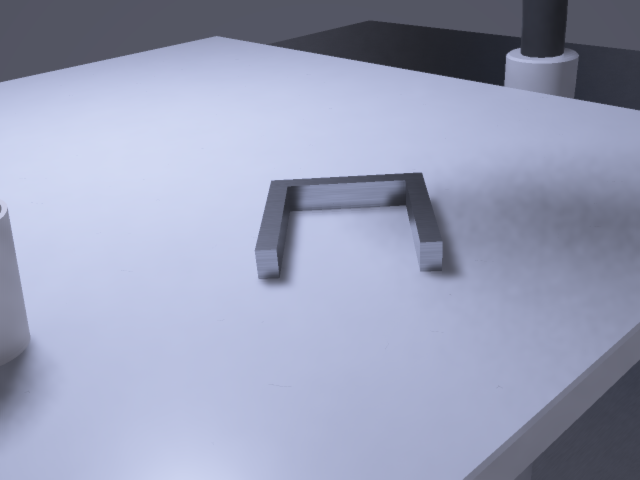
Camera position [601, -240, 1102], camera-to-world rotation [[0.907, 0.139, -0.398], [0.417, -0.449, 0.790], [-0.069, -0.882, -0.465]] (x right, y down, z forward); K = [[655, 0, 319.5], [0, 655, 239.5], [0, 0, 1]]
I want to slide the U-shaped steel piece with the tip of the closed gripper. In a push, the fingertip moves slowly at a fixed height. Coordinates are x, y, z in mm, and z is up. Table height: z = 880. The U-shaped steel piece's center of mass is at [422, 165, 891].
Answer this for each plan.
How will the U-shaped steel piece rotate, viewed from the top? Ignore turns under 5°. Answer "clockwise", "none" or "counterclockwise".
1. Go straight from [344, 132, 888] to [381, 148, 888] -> none
